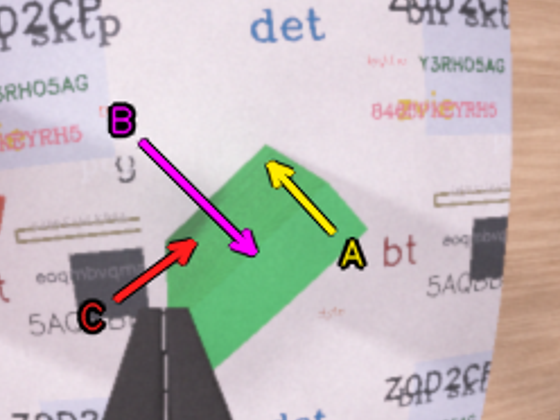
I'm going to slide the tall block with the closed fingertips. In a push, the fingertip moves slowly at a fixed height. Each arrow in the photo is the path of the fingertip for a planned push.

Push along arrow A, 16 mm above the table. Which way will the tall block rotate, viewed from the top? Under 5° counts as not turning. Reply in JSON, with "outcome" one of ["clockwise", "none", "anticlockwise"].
{"outcome": "anticlockwise"}
